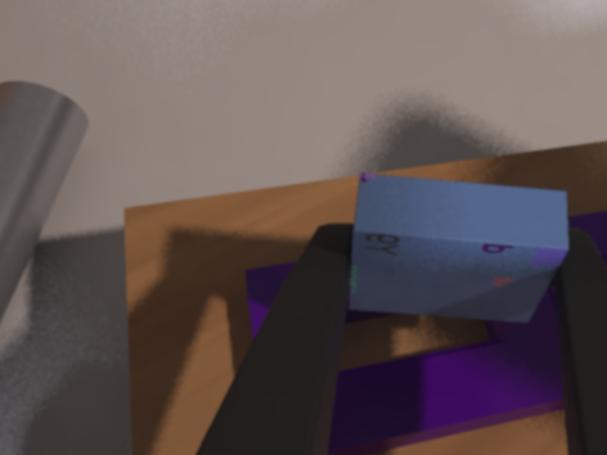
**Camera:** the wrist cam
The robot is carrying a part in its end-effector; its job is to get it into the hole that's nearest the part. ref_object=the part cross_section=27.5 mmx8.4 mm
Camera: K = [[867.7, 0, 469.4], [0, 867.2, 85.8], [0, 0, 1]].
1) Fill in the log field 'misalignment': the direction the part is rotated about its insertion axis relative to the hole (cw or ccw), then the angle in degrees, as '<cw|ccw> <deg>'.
cw 16
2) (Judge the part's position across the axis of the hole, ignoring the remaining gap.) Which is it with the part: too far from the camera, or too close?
Too close to the camera, 0.8 mm.
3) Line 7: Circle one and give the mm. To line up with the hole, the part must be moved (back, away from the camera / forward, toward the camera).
Back, away from the camera, 0.8 mm
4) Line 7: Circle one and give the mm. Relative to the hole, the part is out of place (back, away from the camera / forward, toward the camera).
Forward, toward the camera, 0.8 mm
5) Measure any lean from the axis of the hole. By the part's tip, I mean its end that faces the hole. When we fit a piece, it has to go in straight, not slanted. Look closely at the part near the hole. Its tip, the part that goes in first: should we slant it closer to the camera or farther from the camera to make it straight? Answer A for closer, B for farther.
A
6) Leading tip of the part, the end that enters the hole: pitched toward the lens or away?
Away
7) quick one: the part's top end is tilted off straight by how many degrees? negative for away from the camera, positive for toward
+4°
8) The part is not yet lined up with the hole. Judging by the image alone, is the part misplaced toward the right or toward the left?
Toward the right
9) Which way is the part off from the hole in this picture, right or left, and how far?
Right, 3.1 mm
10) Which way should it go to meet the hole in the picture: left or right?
Left
